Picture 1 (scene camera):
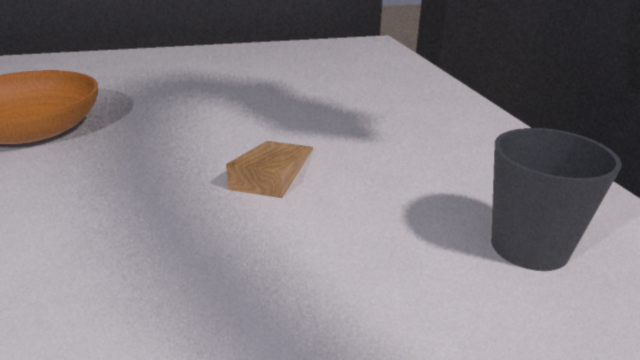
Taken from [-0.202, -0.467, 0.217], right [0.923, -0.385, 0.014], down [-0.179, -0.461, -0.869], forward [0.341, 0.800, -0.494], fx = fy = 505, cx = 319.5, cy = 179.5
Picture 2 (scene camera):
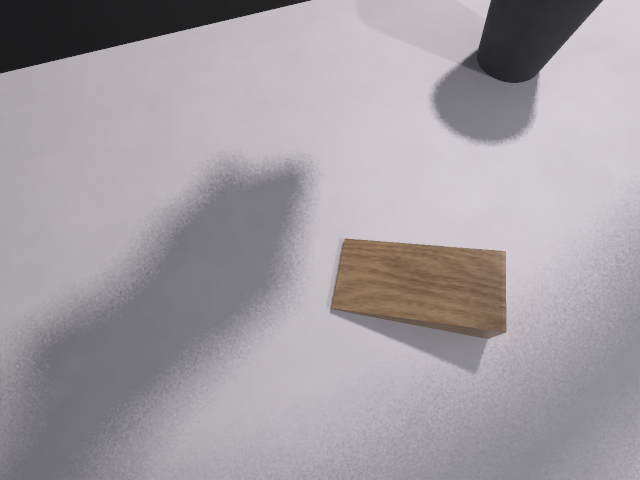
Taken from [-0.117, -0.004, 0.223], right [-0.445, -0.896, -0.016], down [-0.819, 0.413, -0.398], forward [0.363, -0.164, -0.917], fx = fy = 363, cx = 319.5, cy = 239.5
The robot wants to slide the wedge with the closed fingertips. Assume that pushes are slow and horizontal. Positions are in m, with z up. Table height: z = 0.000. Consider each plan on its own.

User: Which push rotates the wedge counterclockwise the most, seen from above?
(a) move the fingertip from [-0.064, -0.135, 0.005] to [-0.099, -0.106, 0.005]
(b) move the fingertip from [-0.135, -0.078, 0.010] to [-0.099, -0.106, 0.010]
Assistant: (b)

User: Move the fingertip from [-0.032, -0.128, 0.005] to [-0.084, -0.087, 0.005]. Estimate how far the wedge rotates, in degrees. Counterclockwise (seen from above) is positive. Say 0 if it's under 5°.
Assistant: 20

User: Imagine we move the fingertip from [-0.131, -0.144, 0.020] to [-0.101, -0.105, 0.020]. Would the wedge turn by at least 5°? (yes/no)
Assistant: no
